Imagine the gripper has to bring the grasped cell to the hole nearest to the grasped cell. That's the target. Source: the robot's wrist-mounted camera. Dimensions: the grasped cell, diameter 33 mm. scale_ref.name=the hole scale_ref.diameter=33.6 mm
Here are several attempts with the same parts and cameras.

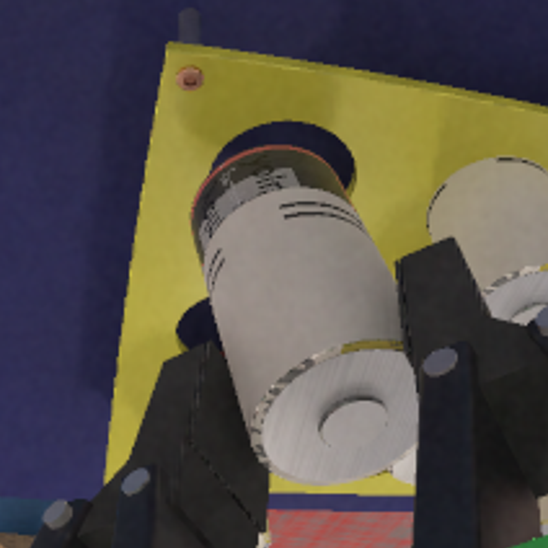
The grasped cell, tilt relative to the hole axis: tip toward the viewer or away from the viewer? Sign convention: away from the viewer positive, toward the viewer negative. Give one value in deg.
7
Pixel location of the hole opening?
x=282, y=181

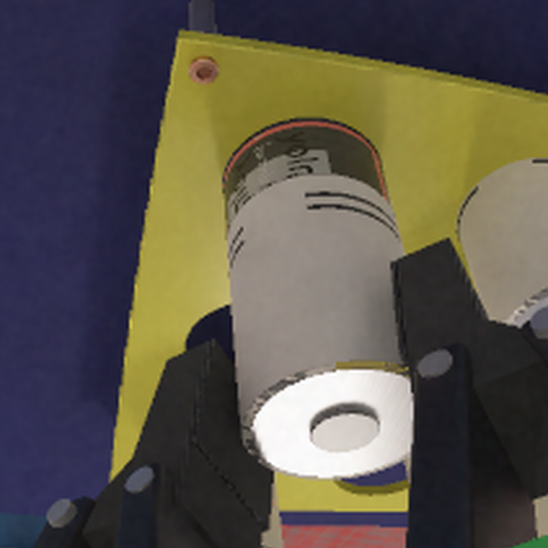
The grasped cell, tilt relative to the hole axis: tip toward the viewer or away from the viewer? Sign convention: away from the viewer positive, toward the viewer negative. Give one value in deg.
0
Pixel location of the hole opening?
x=303, y=183

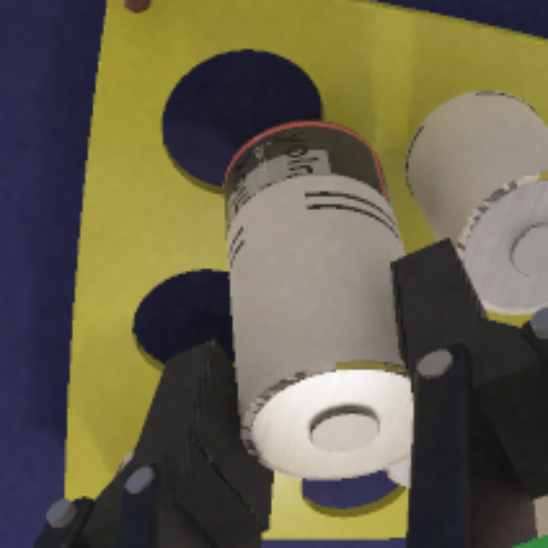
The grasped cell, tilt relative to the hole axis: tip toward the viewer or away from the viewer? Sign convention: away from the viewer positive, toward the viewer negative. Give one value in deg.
-9
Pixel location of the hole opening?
x=243, y=126

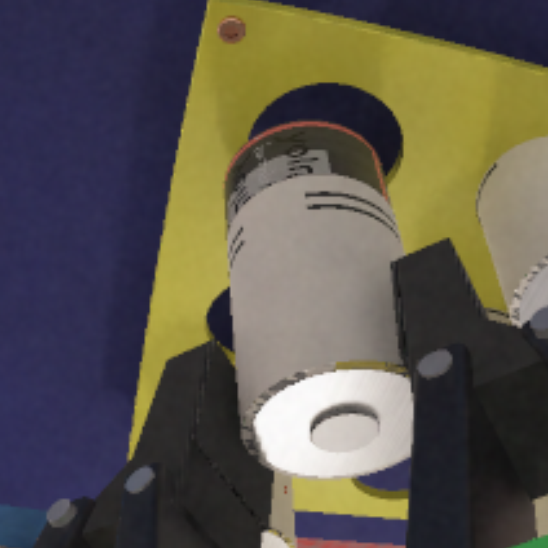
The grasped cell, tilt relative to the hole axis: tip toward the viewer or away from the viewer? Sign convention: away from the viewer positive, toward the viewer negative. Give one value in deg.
-5
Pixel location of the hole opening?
x=325, y=151

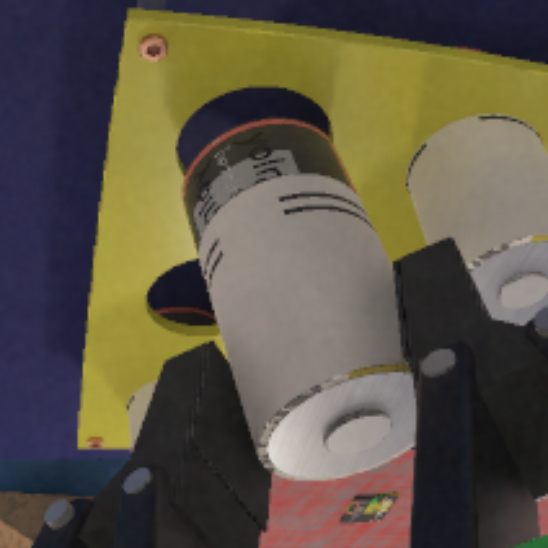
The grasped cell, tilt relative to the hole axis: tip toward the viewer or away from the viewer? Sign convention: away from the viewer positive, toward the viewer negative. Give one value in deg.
2
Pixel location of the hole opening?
x=255, y=147

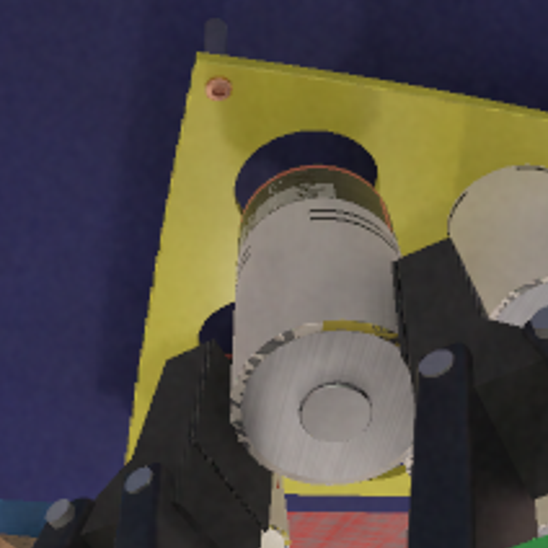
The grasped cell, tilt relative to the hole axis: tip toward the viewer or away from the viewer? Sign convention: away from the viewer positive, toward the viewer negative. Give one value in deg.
17
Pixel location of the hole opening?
x=307, y=189

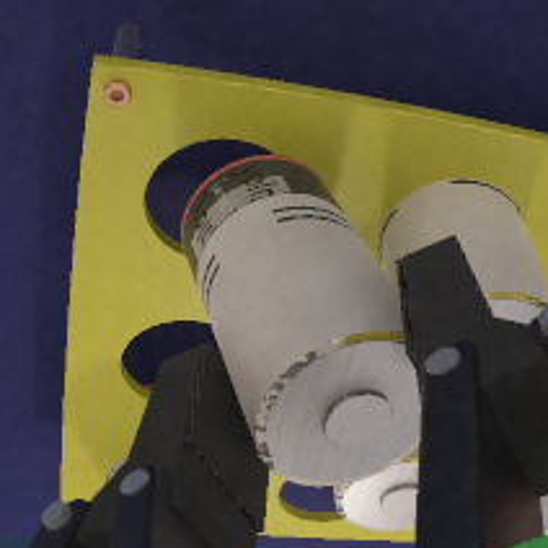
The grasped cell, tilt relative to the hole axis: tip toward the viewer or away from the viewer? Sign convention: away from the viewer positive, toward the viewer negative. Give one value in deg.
8
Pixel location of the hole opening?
x=222, y=204

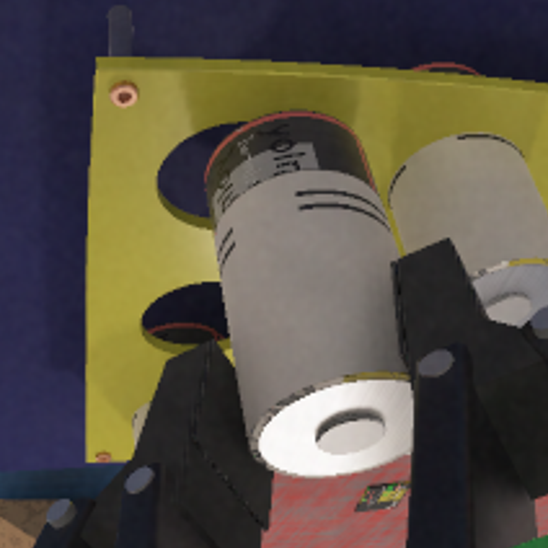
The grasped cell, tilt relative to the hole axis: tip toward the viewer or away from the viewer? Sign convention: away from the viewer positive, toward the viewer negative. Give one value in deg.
3
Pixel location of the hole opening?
x=234, y=179
